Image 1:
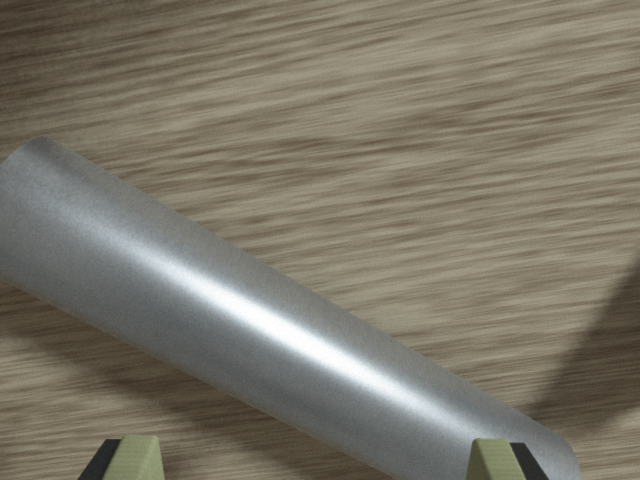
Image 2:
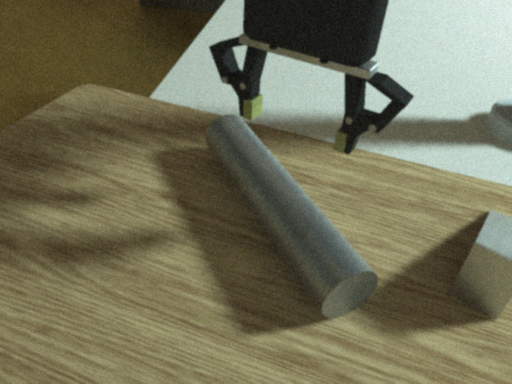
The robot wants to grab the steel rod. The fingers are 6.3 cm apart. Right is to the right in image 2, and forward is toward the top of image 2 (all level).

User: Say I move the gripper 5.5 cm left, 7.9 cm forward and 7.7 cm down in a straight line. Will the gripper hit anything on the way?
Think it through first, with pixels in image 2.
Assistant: Path of the gripper's tip: (295, 130) to (222, 155)
Height above the table: 7.3 cm to -0.4 cm
After 5.5 cm, a finger hits the steel rod at (228, 127).
Answer: Yes.
